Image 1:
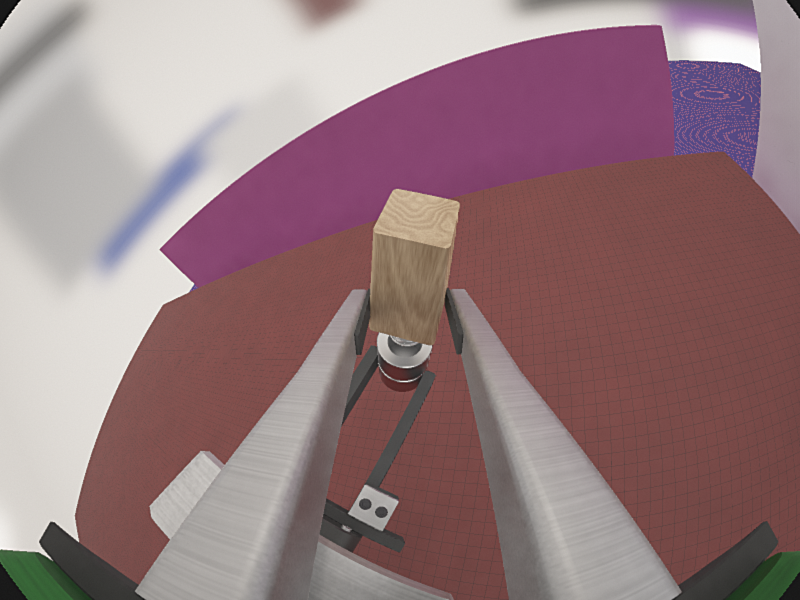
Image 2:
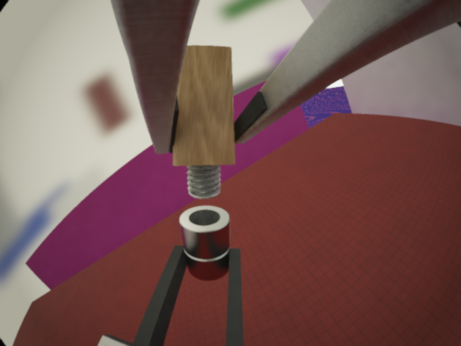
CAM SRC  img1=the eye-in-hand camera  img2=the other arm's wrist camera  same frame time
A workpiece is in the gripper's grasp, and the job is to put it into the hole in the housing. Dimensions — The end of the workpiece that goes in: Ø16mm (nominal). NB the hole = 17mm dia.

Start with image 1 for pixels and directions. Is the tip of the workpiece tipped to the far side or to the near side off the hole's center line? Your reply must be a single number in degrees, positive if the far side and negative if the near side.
2
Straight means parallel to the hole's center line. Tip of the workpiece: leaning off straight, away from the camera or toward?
Away
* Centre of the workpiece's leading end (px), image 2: (204, 192)
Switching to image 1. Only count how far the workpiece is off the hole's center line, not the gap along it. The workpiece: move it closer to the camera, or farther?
Farther
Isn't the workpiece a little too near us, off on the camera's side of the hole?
Yes
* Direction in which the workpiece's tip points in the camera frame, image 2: [-0.04, 0.94, 0.33]
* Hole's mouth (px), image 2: (204, 217)
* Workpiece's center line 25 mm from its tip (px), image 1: (410, 298)
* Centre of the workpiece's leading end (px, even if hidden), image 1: (406, 330)
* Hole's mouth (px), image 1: (405, 341)
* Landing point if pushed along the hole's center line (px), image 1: (405, 346)
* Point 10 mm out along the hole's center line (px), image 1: (406, 331)
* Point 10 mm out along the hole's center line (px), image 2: (203, 200)
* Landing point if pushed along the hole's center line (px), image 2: (206, 219)
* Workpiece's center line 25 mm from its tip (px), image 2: (203, 140)
